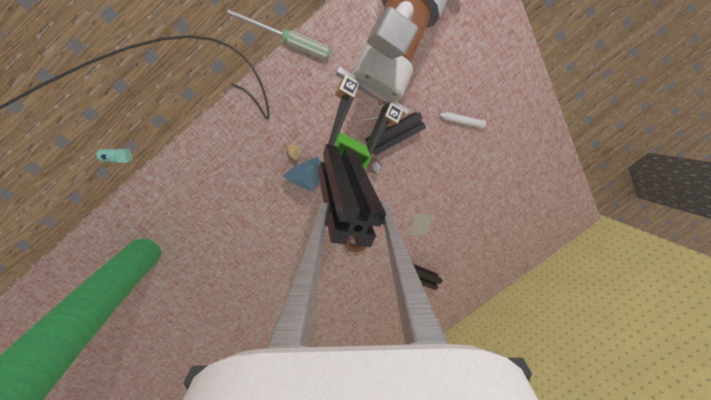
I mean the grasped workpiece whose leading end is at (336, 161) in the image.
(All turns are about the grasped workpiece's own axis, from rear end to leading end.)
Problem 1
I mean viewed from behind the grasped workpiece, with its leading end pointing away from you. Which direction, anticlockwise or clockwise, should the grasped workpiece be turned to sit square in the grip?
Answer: Anticlockwise
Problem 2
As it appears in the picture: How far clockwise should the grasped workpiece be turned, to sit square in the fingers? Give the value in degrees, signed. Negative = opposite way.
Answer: -20
